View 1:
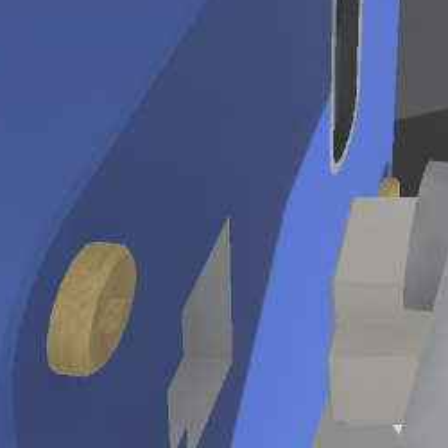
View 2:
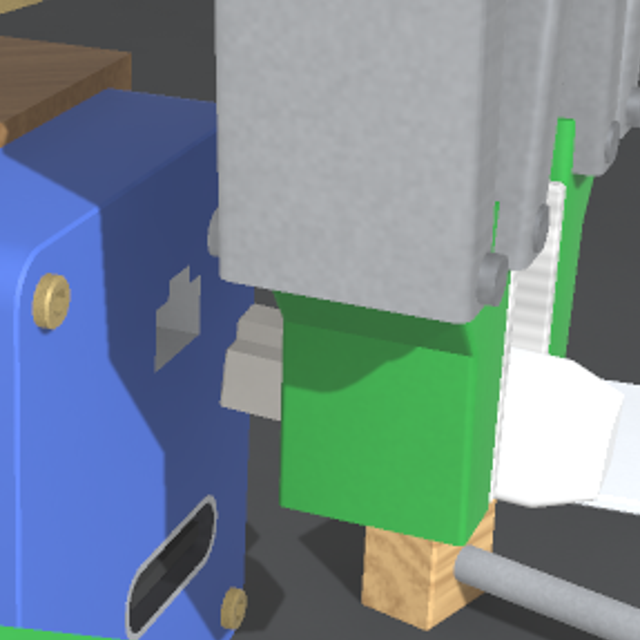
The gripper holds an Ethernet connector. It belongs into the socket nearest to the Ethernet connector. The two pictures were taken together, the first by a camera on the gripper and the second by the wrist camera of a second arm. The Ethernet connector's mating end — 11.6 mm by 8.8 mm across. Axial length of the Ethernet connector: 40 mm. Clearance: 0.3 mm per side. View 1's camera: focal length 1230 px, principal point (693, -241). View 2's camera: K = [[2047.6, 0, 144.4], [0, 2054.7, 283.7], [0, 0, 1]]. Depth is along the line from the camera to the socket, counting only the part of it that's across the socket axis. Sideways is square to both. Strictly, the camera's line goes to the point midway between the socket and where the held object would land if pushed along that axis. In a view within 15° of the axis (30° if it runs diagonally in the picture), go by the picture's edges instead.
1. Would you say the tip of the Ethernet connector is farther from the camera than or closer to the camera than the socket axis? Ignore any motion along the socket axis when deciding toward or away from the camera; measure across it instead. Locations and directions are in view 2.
Farther
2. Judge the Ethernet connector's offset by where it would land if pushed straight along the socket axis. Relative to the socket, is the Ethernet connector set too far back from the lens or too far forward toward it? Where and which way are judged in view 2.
Too far back from the lens, 1 mm.
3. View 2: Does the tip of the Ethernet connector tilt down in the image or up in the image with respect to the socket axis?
Up
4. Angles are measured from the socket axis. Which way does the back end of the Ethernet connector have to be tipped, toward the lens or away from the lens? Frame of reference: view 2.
Toward the lens
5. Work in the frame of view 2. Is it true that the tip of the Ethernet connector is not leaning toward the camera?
No
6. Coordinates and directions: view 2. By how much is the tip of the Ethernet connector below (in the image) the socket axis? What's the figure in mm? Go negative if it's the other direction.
3
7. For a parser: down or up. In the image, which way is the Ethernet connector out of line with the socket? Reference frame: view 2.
down
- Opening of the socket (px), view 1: (209, 338)
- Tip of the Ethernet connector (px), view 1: (344, 310)
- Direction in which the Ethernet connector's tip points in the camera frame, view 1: [-1.00, -0.04, -0.09]
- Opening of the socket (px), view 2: (178, 322)
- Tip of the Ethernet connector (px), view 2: (239, 357)
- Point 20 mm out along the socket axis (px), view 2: (353, 354)
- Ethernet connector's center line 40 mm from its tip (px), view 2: (609, 446)
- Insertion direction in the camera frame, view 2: [-0.91, -0.16, 0.38]
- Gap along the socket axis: 7 mm
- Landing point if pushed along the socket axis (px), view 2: (178, 346)
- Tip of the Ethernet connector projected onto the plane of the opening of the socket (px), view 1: (226, 297)
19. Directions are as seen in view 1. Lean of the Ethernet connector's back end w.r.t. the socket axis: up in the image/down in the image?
Up
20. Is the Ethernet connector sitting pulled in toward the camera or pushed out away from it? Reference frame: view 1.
Pushed out away from the camera, 2 mm.
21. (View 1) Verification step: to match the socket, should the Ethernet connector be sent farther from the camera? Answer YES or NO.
NO
